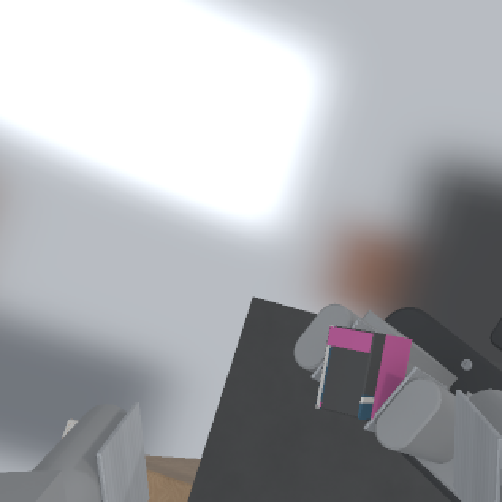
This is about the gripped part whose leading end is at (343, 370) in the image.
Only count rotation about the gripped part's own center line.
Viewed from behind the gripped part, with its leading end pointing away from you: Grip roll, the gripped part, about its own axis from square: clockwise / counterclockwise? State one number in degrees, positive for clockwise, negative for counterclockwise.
27

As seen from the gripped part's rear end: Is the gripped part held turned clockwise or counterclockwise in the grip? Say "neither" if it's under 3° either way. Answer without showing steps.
Clockwise

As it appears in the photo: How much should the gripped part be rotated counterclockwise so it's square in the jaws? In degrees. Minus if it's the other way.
-27
